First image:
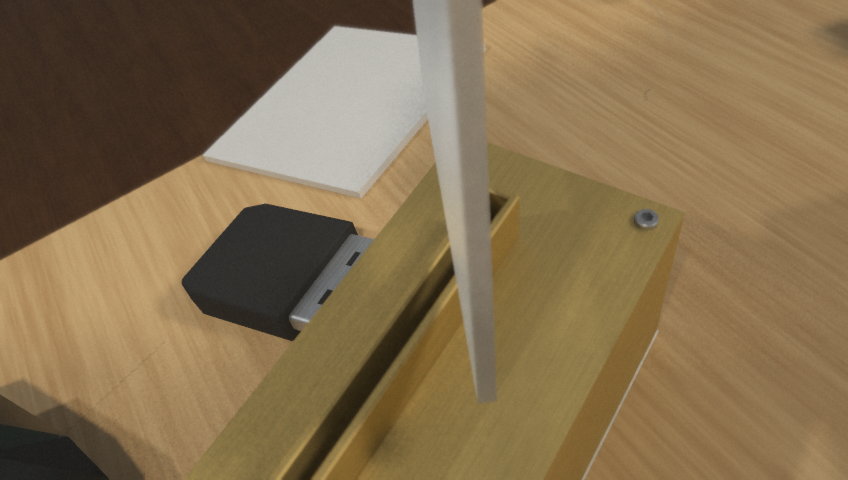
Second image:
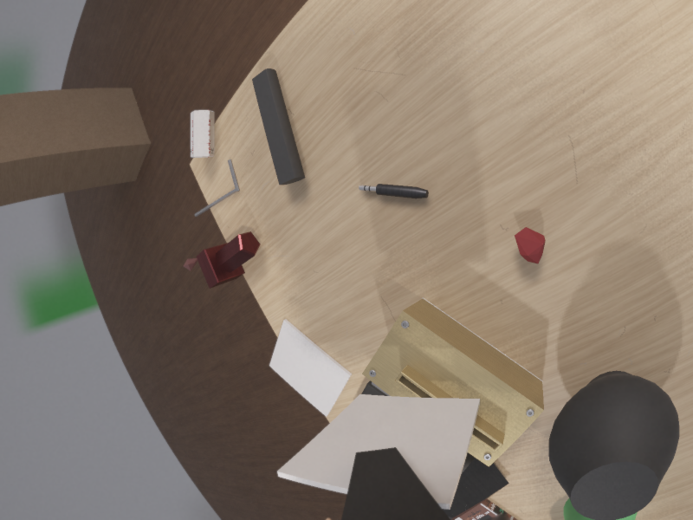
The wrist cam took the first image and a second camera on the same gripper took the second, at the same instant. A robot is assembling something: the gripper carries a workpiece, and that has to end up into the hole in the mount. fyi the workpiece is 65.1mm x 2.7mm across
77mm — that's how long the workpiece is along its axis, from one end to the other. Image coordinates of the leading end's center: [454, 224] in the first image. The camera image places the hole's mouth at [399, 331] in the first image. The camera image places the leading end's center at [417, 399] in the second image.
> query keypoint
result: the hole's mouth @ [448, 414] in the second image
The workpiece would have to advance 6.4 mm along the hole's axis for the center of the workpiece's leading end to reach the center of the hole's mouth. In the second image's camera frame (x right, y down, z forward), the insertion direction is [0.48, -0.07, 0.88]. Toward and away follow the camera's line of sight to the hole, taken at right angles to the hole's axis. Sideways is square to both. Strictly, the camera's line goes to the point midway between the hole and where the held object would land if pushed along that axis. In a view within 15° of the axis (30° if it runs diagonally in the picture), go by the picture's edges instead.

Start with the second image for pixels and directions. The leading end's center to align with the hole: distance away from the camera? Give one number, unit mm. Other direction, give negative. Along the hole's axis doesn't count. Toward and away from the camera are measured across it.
2.1
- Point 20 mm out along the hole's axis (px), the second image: [439, 432]
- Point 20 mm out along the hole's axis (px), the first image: [387, 250]
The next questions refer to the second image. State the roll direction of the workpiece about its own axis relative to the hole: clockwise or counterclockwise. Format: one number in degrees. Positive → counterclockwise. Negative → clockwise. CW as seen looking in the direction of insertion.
37
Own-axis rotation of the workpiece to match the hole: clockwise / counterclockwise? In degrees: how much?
Clockwise, 37°
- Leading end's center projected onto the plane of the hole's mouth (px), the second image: [421, 394]
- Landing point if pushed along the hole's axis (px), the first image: [456, 249]
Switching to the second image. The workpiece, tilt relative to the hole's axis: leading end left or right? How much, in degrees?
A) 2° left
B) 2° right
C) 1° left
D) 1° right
A
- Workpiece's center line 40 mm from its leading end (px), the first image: [437, 26]
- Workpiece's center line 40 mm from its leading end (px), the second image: [391, 439]
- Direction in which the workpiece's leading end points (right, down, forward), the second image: [0.44, -0.09, 0.89]
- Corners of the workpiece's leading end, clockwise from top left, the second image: [360, 394], [479, 398], [479, 403], [360, 398]
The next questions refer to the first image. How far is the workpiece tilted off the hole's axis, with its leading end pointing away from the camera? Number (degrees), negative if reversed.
2
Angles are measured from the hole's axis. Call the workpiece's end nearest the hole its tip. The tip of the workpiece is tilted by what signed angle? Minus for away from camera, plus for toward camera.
-2°
